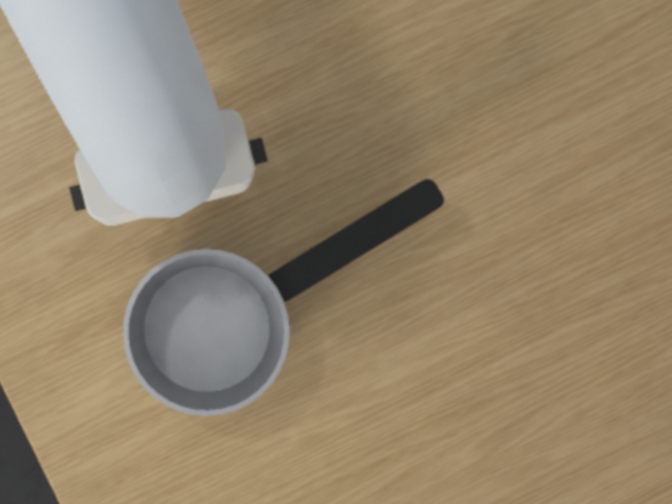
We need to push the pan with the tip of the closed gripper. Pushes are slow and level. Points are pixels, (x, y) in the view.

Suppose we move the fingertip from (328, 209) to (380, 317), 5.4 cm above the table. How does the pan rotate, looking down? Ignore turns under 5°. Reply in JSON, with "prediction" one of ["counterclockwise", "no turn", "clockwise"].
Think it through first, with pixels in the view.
In the view, it goes mostly down.
The center of mass is at (218, 323).
The push's line passes right of the center of mass.
Pushing down, right of the center of mass, turns it clockwise.
Answer: {"prediction": "clockwise"}
